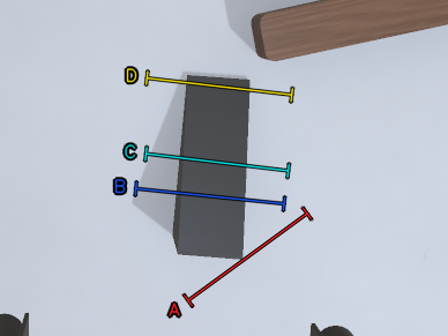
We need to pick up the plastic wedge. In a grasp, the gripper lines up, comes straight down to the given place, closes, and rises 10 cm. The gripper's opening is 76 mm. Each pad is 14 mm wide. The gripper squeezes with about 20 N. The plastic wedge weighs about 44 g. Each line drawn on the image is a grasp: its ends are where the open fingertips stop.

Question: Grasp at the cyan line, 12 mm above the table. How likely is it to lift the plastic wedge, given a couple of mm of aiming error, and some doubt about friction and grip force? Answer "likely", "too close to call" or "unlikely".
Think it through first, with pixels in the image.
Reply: Open fingertips: [146, 153] and [288, 170]
Way in: clear.
The fingers overlap it by 6 mm from their tips.
Width at the pads: 33 mm
Once gripped, the pads press on it head-on.
Weight: about 44 g
Center of mass: [210, 185], 13 mm horizontally from the middle of where it's gripped
The pads can hold that.
Answer: likely
